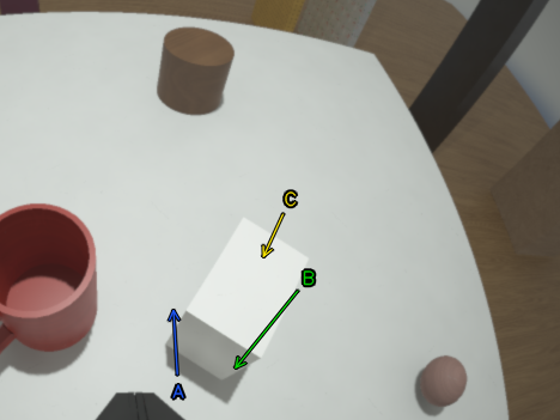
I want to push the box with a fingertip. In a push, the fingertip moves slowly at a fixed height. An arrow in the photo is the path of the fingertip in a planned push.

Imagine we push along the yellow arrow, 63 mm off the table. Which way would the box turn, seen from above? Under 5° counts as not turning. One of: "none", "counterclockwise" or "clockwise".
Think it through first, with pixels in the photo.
The push goes from (283, 214) to (263, 256).
In the photo, it goes mostly down.
The center of mass is at (233, 304). Projected to the push's height, it's at (246, 290).
The push's line passes through the center of mass.
Pushing down, through the center of mass, slides it with almost no turn.
Answer: none
